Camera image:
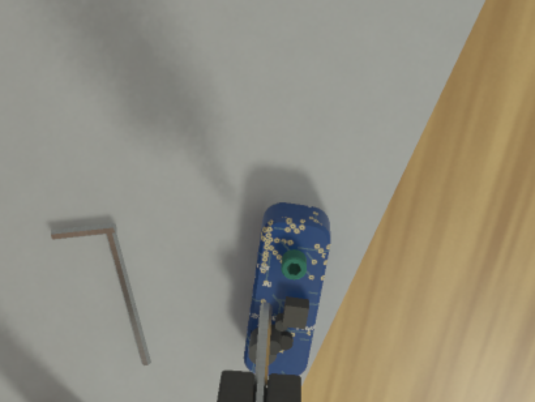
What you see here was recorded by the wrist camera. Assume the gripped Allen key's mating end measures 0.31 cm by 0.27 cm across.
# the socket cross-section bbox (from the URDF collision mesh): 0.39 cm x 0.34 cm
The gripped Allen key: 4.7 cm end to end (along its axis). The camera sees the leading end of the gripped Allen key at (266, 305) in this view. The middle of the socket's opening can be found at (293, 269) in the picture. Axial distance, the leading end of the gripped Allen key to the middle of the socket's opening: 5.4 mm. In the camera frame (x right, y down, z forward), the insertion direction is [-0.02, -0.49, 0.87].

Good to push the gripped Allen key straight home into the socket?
No. Tilt the gripped Allen key's rear end 11.7° toward the camera, pivoting on its tip. Roll it 3.5° clockwise, as seen from its rear end. Move the gripped Allen key 7 mm right and 8 mm toward the camera. Then slide it straight in.
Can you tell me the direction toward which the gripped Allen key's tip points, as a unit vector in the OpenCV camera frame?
[0.00, -0.66, 0.75]
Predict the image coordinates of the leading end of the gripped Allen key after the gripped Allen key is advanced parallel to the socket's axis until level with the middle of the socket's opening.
(267, 295)
